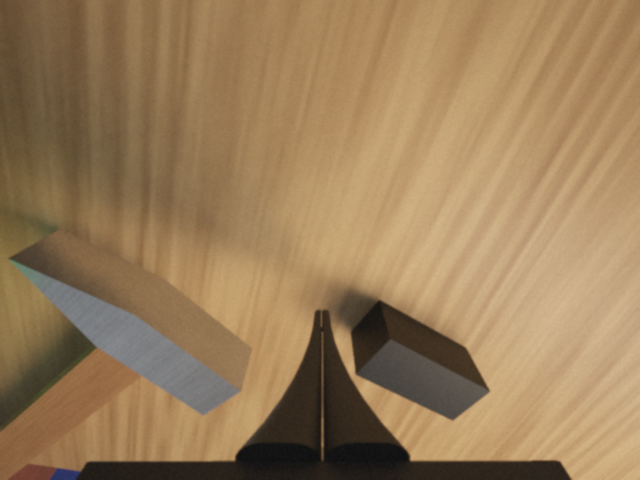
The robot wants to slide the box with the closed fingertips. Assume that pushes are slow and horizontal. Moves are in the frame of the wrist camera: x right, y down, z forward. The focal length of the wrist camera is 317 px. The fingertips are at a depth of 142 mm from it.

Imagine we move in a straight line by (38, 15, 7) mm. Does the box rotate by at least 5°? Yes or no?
Yes

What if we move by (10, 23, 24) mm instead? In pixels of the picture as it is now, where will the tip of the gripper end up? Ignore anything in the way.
(341, 345)

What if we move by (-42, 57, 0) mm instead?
(228, 438)
